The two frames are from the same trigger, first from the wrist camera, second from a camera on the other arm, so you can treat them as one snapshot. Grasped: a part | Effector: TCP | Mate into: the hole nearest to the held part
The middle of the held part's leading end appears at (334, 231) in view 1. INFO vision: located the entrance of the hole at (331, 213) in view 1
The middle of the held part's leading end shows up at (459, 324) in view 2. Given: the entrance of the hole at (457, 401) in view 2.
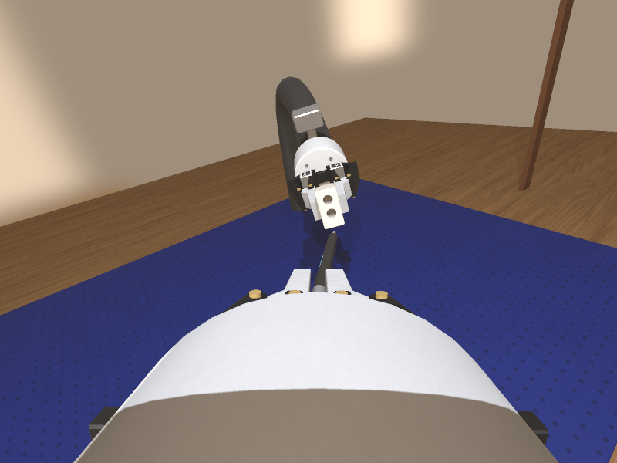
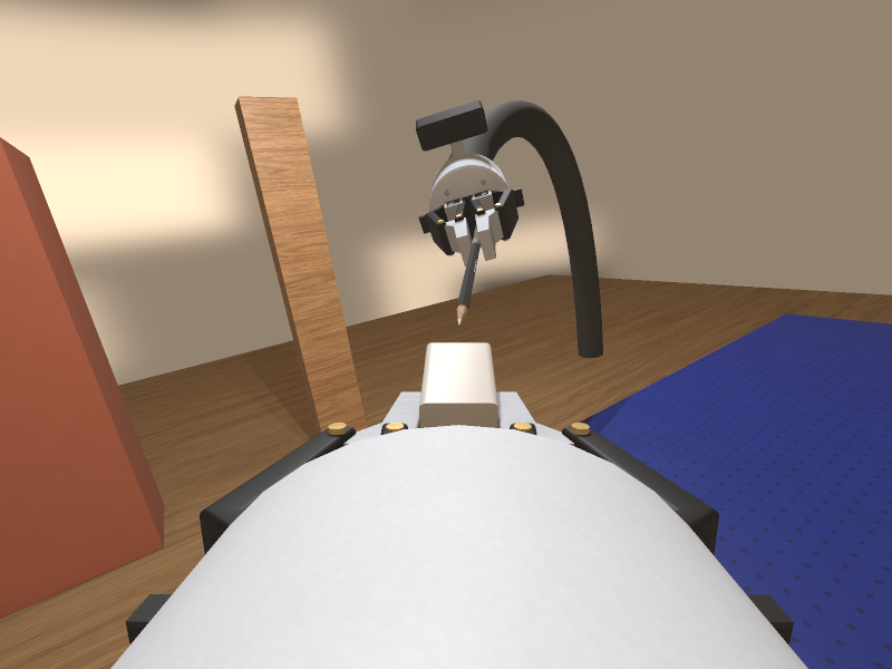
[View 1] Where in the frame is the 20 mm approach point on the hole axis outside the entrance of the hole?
(332, 217)
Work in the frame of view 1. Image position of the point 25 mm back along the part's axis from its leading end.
(332, 239)
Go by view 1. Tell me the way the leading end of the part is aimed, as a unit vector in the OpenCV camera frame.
[0.12, -0.28, 0.95]
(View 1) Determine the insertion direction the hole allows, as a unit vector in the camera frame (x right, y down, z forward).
[0.01, -0.29, 0.96]
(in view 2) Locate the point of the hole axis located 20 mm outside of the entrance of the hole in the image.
(458, 372)
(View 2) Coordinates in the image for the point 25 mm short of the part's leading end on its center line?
(463, 302)
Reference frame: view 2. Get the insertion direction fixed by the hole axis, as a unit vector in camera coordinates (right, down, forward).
[0.00, 0.51, -0.86]
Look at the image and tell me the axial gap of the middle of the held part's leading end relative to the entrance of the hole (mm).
66.5
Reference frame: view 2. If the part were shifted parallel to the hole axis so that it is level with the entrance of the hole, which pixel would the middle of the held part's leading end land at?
(459, 404)
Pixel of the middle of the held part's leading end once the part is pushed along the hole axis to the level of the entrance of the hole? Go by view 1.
(331, 214)
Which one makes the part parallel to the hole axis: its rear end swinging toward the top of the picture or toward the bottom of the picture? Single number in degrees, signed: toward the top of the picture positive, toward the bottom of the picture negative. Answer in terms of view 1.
0
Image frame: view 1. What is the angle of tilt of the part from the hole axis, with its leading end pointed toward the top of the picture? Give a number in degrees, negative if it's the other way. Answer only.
0
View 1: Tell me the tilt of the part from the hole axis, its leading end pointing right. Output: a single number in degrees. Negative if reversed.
7
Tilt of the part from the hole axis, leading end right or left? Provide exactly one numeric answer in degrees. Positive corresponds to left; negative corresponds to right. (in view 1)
-7
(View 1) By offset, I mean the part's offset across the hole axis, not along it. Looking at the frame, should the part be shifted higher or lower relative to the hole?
Higher
